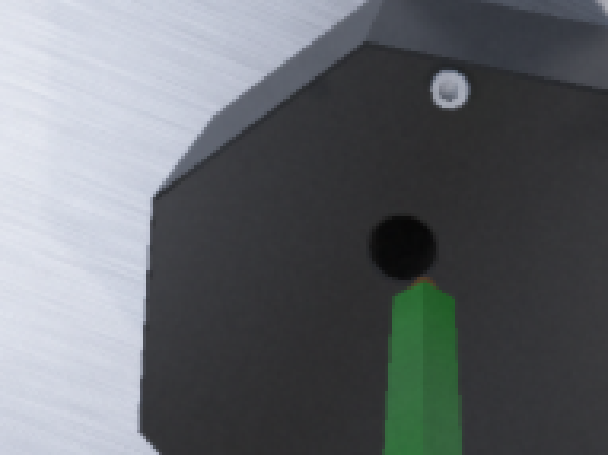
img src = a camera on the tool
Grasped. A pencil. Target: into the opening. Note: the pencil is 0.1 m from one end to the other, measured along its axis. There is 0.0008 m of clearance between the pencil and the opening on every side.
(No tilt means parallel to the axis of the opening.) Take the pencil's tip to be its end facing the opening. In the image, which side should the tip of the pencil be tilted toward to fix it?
Right
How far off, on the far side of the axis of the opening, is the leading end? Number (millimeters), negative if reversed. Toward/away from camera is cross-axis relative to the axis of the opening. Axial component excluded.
-8.4
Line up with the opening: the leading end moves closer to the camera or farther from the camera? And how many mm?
Farther, 8.4 mm
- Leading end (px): [423, 277]
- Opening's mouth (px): [402, 249]
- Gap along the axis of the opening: 32.2 mm
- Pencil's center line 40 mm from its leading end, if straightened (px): [402, 408]
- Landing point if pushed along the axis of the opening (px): [435, 203]
